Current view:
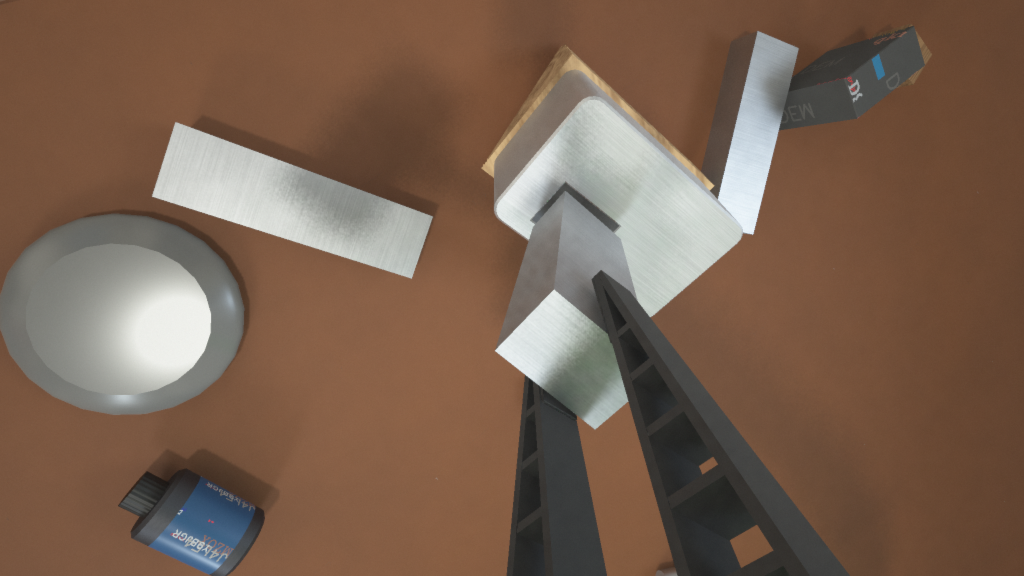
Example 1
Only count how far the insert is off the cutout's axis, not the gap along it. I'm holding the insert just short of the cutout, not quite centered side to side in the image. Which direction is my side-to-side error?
Leftward.
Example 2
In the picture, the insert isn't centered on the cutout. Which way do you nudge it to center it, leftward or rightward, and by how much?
Rightward, 1.0 mm
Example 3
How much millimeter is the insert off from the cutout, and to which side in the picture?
1.0 mm to the left
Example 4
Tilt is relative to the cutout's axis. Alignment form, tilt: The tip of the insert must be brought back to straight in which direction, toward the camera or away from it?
The tip must be brought back 13° toward the camera.
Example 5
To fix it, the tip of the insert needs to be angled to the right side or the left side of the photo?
It needs to be angled to the left side.
